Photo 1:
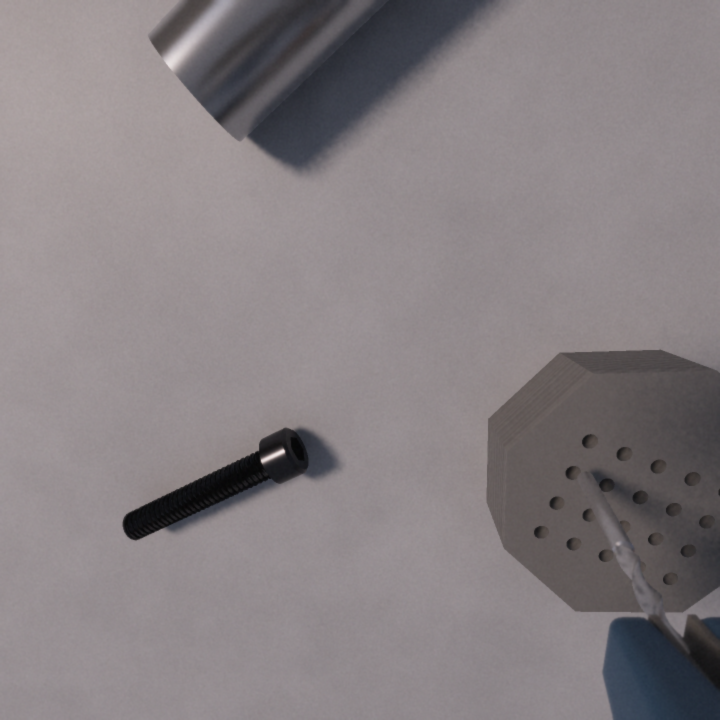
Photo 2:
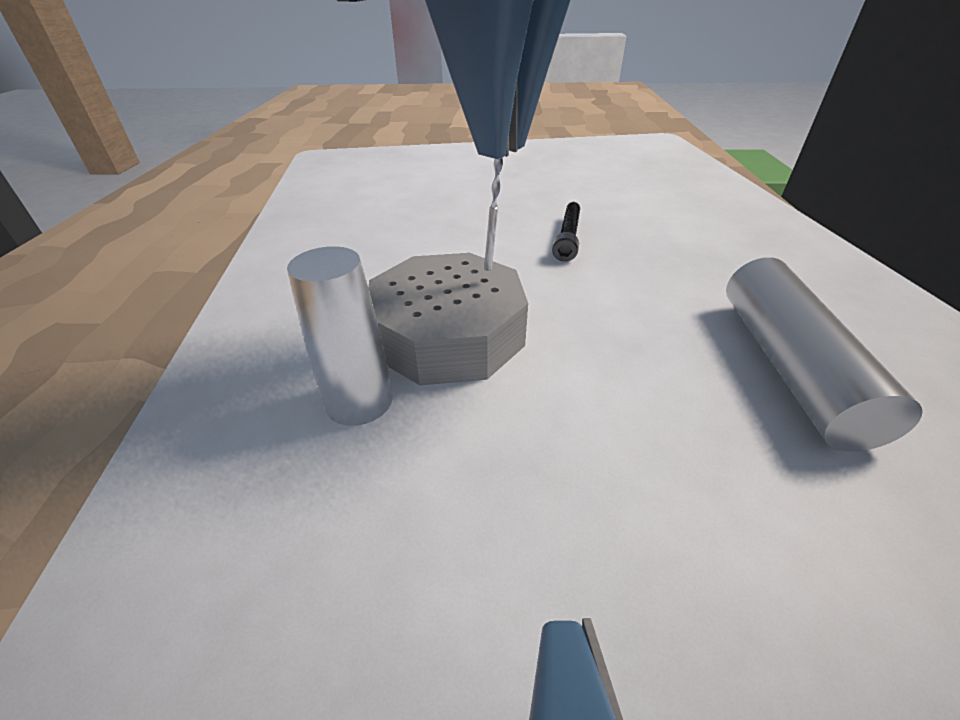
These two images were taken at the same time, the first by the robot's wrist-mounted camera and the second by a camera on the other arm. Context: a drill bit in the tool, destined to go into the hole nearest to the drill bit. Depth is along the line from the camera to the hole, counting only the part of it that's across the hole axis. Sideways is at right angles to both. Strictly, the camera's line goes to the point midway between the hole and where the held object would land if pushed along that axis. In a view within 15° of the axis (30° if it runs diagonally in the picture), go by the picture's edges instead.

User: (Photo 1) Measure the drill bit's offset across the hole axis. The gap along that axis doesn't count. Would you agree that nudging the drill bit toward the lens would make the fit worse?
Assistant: Yes

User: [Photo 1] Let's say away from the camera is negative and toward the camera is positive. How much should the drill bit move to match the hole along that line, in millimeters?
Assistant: -1.6 mm

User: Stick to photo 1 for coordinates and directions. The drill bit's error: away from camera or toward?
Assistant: Toward the camera.

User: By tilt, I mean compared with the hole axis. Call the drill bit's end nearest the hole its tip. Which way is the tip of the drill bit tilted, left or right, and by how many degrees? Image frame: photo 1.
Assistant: Right, 7 degrees

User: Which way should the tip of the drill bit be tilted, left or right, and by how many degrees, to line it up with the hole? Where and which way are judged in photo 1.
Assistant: Left, 7 degrees

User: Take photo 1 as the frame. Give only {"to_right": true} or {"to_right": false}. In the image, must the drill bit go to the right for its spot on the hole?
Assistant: {"to_right": false}
